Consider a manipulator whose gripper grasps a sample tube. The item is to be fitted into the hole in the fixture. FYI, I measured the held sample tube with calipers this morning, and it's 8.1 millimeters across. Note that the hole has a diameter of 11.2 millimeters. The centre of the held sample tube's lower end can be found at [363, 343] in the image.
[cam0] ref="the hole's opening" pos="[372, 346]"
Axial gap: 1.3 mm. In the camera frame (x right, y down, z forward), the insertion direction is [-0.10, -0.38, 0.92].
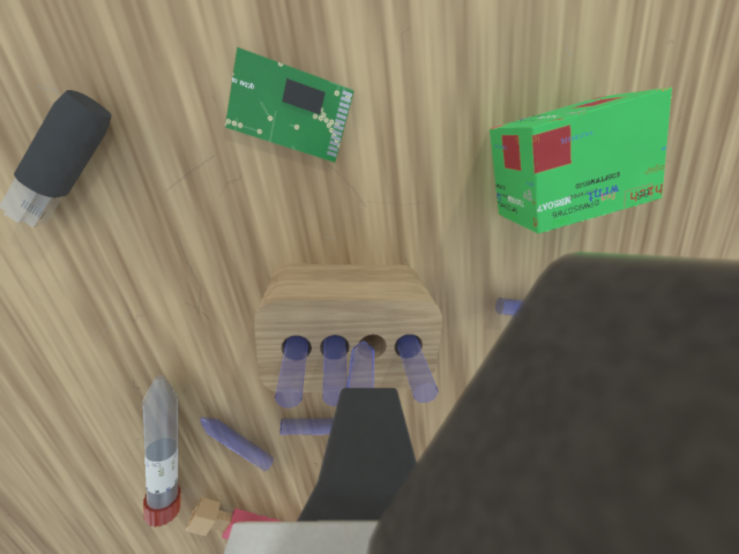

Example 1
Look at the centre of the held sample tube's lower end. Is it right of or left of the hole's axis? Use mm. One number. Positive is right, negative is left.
-3
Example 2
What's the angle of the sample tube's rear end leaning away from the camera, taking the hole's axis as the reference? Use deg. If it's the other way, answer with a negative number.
-7
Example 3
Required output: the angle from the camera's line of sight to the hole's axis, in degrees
35°
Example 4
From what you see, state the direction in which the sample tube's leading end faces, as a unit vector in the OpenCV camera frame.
[0.01, -0.29, 0.96]
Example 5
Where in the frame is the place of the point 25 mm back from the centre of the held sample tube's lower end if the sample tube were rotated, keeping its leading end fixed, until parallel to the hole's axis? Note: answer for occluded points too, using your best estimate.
[370, 389]
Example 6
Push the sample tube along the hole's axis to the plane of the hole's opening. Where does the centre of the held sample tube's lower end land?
[363, 341]
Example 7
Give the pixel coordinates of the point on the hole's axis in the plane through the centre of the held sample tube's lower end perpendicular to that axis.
[372, 348]
